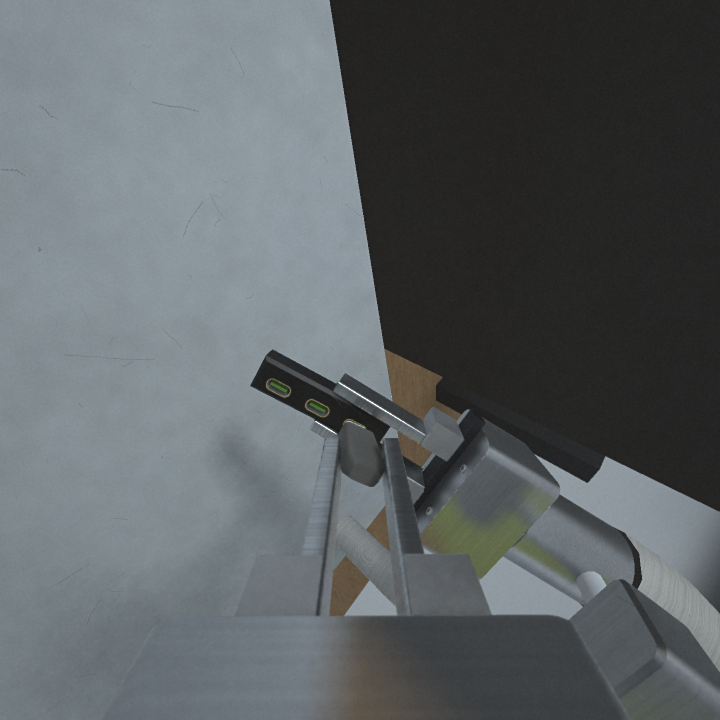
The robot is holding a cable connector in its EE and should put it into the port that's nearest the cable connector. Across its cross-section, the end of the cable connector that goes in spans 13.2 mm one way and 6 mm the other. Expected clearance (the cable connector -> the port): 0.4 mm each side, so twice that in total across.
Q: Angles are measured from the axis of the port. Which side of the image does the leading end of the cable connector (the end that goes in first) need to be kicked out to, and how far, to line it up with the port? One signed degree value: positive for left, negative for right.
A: -6°
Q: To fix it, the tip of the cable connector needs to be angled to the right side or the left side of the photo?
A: It needs to be angled to the right side.
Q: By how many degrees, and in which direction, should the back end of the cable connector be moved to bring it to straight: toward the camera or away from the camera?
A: 8°, away from the camera
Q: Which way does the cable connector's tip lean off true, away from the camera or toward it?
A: Away
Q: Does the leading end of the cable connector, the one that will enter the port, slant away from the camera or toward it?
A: away
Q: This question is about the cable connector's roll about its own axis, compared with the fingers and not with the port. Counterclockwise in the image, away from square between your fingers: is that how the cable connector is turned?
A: No
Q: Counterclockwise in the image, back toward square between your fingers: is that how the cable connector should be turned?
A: Yes
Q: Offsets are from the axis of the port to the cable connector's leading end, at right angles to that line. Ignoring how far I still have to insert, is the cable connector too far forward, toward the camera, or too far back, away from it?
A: It's too far forward.
